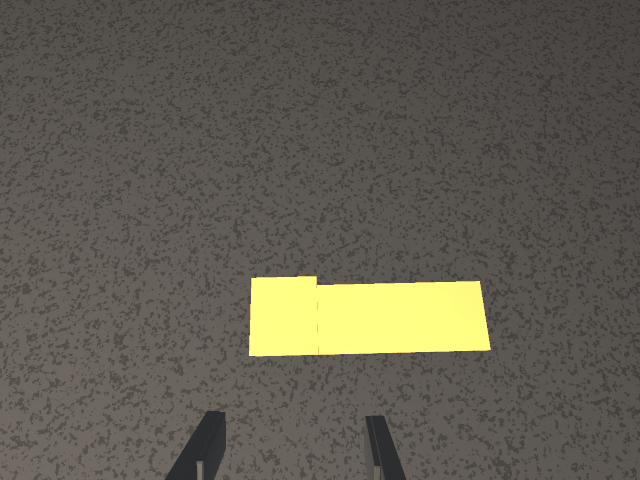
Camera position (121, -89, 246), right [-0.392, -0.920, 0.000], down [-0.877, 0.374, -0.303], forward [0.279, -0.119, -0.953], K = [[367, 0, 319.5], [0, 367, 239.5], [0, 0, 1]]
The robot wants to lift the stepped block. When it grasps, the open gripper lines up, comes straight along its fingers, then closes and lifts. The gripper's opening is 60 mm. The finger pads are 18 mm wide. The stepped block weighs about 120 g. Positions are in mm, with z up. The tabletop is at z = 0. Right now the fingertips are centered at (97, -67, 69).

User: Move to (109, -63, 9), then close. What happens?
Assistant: The fingers miss it, and close on air.

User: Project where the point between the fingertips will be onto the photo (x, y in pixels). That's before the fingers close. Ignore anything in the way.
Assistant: (288, 392)

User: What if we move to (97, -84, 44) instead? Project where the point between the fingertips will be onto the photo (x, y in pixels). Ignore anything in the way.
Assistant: (330, 406)

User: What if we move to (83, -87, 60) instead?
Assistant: (348, 439)

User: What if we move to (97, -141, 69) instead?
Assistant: (444, 361)

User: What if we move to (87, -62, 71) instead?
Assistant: (293, 461)
